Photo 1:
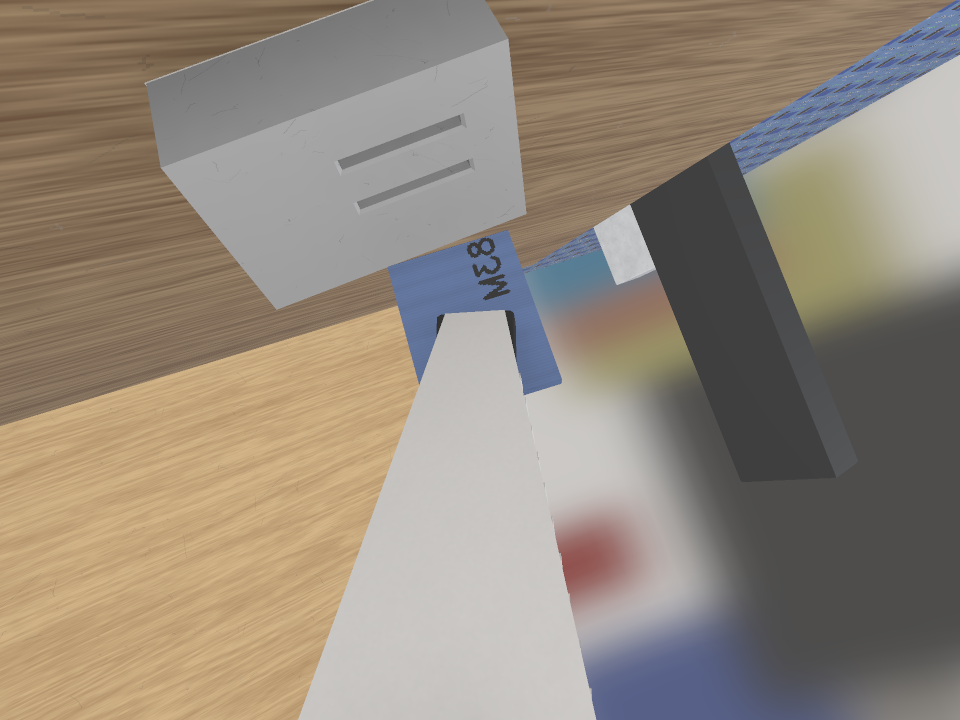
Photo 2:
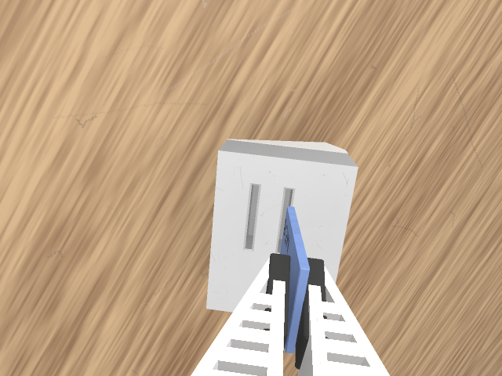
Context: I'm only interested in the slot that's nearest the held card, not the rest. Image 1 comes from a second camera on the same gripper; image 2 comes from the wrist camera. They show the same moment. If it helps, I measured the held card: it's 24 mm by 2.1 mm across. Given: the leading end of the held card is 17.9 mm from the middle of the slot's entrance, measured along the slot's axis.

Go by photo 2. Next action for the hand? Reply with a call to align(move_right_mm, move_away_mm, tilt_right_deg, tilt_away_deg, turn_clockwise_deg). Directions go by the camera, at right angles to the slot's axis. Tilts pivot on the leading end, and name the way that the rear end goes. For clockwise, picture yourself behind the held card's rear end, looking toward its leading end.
align(-0.1, 1.1, -4, -5, 0)
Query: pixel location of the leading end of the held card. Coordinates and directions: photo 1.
(448, 250)
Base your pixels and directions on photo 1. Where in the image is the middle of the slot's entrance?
(415, 186)
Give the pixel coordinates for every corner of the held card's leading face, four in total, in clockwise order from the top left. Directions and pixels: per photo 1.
(387, 266), (507, 229), (508, 235), (389, 271)
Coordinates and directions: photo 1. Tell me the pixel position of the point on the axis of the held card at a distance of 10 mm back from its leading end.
(462, 294)
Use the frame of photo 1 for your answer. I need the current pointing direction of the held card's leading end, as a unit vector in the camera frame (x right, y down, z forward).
[-0.28, -0.89, 0.37]
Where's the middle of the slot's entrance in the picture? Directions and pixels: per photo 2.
(284, 222)
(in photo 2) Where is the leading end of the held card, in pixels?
(285, 241)
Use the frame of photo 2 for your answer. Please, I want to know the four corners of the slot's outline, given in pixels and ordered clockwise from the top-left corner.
(285, 189), (292, 190), (283, 254), (277, 253)
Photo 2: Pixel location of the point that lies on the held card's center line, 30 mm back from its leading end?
(296, 307)
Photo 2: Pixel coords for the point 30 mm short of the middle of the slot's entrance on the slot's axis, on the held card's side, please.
(285, 263)
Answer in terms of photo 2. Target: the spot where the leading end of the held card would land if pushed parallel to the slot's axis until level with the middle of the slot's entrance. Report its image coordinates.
(284, 220)
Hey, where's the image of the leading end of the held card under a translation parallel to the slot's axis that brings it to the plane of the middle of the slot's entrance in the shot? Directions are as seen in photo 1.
(420, 184)
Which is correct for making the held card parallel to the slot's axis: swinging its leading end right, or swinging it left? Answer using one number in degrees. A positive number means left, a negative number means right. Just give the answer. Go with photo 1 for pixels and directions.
5.0
